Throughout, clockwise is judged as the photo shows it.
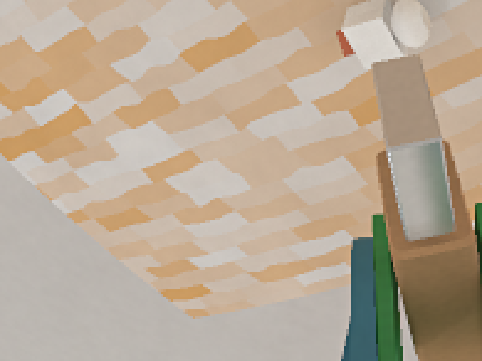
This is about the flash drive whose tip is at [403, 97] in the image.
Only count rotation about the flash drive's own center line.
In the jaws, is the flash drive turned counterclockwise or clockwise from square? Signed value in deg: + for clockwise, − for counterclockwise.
-4
